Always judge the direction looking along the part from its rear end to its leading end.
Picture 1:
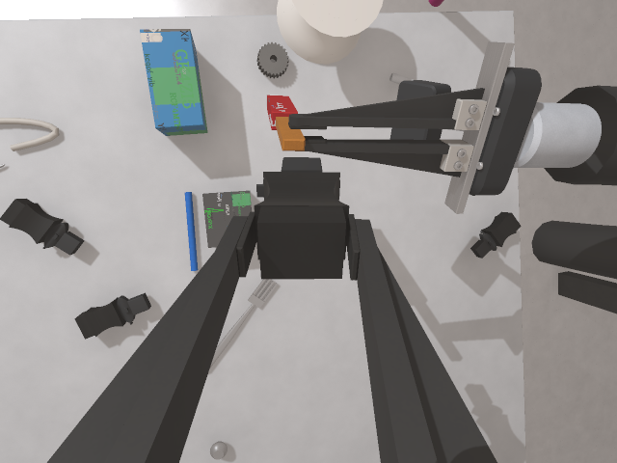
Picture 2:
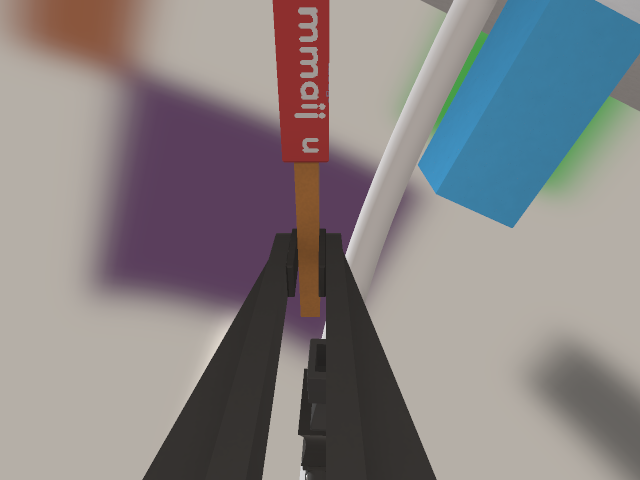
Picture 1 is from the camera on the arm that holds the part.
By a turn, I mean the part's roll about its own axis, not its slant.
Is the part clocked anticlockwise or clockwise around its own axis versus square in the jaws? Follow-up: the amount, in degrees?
0 deg
